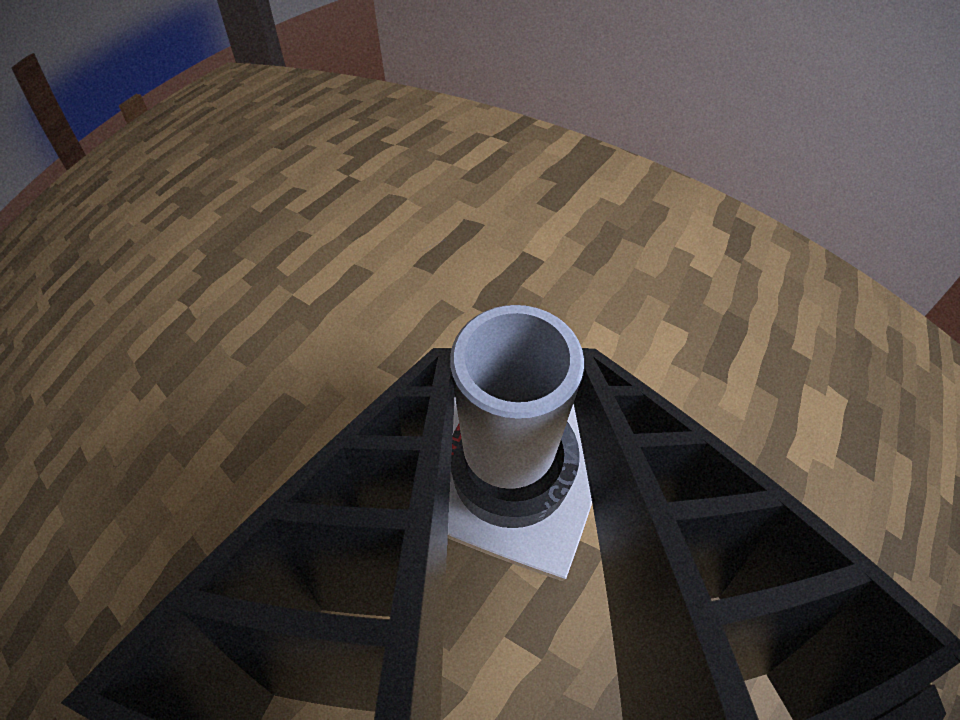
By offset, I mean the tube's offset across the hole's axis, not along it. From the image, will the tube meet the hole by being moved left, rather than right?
No

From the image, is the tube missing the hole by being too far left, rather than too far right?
Yes

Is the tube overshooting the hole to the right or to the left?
left
